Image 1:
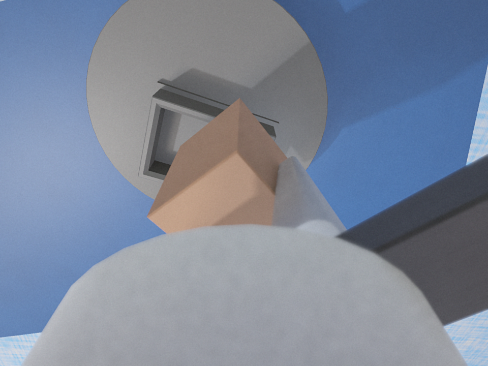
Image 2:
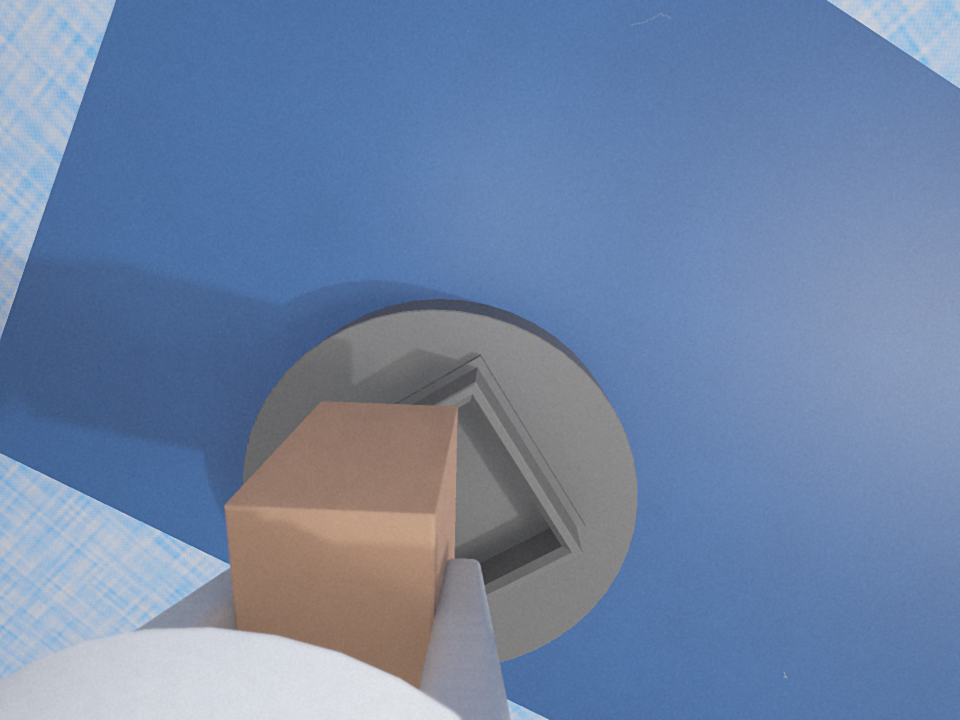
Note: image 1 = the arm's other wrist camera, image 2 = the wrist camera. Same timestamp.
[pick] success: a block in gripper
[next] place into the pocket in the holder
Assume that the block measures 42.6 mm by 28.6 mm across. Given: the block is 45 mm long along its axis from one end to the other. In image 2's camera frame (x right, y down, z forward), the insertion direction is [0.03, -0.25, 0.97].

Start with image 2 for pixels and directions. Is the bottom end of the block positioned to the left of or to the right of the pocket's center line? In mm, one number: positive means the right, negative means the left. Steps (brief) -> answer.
Leading end at (390, 495), pocket at (464, 507)
Gap along the axis ≈ 11.6 mm
Pushed straight in, it lands at (399, 472)
Its miss has a component of 71.0 px to the left
Scale that way ≈ 4.16 px/mm
Offset = 71.0 / 4.16 = 17.1 mm
So: -17.1
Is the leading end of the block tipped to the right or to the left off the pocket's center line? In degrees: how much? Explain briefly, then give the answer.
Leading end at (390, 495)
30 mm back along its center line: (358, 581)
If it were straight, that would be at (358, 581)
The difference has a component of 0.0 px to the right
At about 5.96 px/mm, that's 0.0 / 5.96 = 0.0 mm
Its back end leans asin(0.0 / 30) = 0° that way
So: 0°
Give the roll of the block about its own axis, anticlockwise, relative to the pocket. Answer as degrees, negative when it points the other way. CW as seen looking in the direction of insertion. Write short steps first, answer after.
Across its leading end, its midline runs from (327, 492) to (453, 498)
Matched to the pocket, that would run from (338, 523) to (444, 466)
So it's rolled about 33° clockwise
So: -33
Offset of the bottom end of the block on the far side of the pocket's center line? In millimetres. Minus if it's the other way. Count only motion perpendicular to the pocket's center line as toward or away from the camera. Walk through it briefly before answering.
Image 2: leading end at (390, 495), pocket at (464, 507)
Image 1: leading end at (245, 163), pocket at (204, 157)
Let g be the gap along the axis, d the offset away from image 2's camera, and s the offset to the right in image 2
s ≈ -17.1 mm
In image 2 it looks -0.8 mm out along the axis: 0.49 g + 0.87 d + 0.11 s = -0.8
In image 1 it looks -2.1 mm out along the axis: 0.45 g - 0.64 d + 0.62 s = -2.1
Solving: g = 11.5 mm, d = -5.2 mm
So: -5.2
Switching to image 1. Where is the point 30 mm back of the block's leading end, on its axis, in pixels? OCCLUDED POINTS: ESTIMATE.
(246, 208)
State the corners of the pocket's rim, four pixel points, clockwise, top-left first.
(159, 108), (264, 142), (241, 199), (147, 172)
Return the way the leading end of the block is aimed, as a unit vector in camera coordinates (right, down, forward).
[0.00, -0.51, 0.86]
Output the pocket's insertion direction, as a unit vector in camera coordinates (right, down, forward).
[0.00, -0.51, 0.86]
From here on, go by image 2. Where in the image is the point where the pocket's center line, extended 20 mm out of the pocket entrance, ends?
(458, 556)
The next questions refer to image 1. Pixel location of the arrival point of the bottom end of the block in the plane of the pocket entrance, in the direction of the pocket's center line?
(245, 151)
